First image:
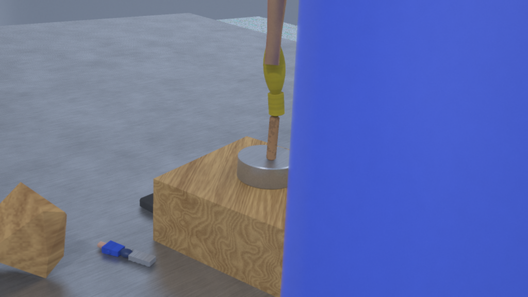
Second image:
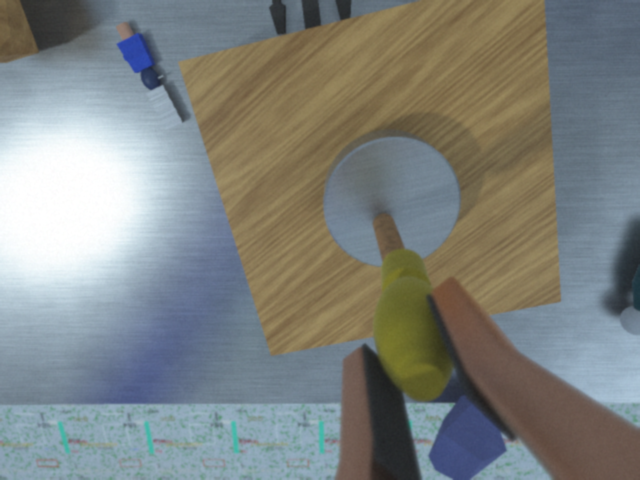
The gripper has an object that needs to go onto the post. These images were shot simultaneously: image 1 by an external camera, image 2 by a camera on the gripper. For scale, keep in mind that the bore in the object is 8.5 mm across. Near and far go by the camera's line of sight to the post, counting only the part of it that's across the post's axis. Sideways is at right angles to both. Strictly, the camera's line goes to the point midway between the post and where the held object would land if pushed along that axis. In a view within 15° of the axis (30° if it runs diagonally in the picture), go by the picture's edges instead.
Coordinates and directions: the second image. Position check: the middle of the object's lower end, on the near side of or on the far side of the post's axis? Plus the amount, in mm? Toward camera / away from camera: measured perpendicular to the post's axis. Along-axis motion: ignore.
1.0 mm to the far side

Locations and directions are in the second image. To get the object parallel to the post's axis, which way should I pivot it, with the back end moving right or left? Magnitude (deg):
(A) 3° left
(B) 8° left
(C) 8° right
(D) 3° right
D

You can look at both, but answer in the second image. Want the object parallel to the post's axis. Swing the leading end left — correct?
Yes

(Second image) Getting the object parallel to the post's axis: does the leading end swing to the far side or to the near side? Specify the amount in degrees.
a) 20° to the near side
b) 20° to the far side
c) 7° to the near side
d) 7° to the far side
c

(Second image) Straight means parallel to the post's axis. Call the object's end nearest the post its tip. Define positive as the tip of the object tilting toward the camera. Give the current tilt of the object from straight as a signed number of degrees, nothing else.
-7

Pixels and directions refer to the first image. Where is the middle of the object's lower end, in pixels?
(276, 113)

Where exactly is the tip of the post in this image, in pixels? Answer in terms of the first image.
(274, 116)

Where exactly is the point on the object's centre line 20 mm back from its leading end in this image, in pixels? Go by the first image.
(275, 89)

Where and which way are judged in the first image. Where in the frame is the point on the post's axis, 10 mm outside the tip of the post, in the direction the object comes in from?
(275, 104)

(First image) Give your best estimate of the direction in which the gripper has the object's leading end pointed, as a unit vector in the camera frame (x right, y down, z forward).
[0.06, 0.93, 0.37]

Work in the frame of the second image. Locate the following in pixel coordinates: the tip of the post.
(397, 264)

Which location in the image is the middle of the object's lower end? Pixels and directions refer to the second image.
(402, 269)

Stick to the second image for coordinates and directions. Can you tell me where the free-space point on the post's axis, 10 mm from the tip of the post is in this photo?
(402, 279)

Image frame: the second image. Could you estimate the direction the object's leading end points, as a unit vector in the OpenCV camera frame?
[0.11, -0.26, 0.96]

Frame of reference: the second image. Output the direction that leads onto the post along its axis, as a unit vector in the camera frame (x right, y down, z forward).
[0.02, -0.36, 0.93]

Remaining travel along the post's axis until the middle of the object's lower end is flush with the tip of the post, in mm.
1.9 mm

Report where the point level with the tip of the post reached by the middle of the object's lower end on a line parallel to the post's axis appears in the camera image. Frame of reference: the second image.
(402, 266)

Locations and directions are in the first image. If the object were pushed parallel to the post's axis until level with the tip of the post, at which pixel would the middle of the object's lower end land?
(276, 115)

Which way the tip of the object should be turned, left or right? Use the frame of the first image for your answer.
It should be turned to the left.
